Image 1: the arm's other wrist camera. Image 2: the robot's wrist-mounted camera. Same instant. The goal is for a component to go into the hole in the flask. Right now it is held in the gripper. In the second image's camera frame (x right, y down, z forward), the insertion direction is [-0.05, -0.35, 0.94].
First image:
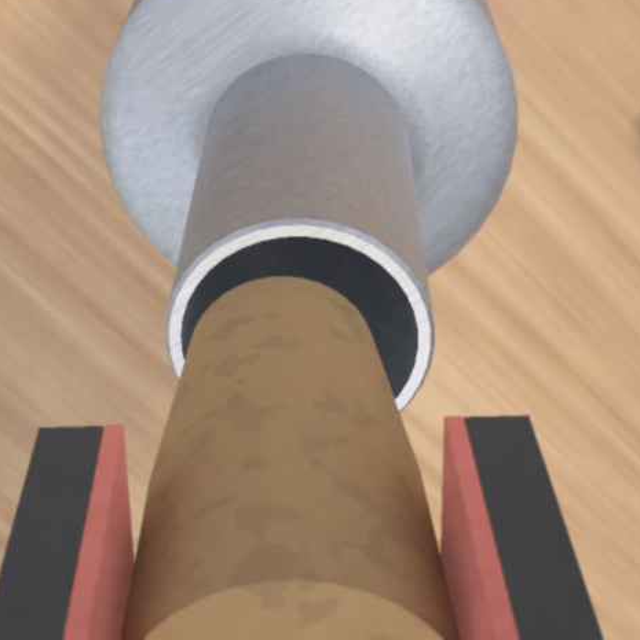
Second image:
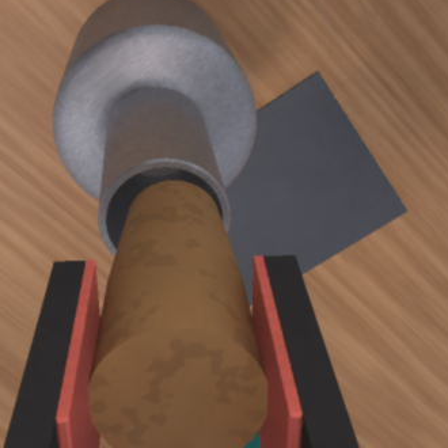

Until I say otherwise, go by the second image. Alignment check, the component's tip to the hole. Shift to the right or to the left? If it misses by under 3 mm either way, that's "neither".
neither

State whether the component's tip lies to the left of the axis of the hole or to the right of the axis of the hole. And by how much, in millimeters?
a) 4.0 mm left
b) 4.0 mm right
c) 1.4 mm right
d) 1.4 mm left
c

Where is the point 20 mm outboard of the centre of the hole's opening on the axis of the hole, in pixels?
(171, 290)

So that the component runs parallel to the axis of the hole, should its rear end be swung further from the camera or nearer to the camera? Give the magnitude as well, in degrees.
Nearer, 1.4 degrees

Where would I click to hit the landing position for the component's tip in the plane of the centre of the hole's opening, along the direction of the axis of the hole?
(172, 216)

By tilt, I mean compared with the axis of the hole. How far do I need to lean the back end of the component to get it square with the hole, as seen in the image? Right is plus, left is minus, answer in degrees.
2.8°

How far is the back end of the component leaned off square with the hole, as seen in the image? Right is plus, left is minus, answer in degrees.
-2.8°

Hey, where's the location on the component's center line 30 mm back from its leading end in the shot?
(176, 348)

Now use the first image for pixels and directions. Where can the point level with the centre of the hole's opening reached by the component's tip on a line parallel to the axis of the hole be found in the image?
(282, 348)

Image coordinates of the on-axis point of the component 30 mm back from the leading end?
(289, 618)

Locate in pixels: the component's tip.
(281, 359)

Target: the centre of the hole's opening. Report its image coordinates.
(299, 341)

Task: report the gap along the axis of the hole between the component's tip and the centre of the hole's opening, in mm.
1.6 mm

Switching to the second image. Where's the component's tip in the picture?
(173, 221)

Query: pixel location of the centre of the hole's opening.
(164, 220)

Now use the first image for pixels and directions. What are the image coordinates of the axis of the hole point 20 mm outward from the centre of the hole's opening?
(293, 497)

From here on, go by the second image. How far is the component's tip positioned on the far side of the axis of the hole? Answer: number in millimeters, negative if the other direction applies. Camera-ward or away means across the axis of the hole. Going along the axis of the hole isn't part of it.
-0.6

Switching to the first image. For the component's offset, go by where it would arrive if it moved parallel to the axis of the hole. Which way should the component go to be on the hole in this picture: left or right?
right

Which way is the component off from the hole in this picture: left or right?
left

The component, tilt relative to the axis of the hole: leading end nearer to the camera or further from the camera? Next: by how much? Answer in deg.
Further, 1.7 degrees

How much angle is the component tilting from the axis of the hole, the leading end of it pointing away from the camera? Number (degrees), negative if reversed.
1.7

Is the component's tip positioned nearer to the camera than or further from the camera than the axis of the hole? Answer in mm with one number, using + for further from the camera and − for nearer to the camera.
0.7

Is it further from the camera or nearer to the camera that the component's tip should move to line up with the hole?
Nearer
